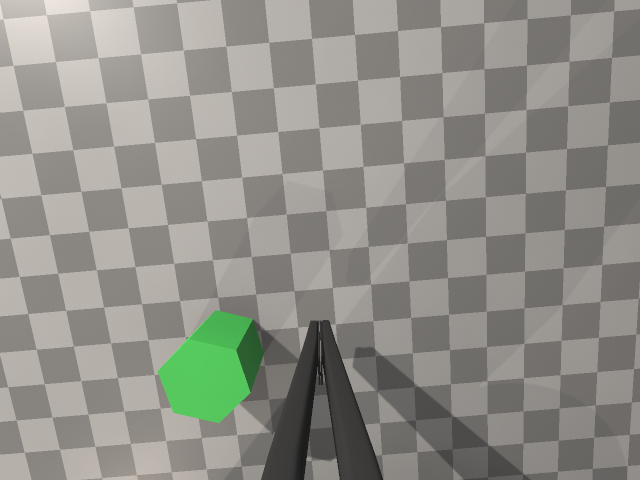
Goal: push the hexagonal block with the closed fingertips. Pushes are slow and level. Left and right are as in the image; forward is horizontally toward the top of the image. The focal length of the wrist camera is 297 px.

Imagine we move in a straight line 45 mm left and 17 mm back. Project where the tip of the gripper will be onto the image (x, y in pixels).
(234, 363)

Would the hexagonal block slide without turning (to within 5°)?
No
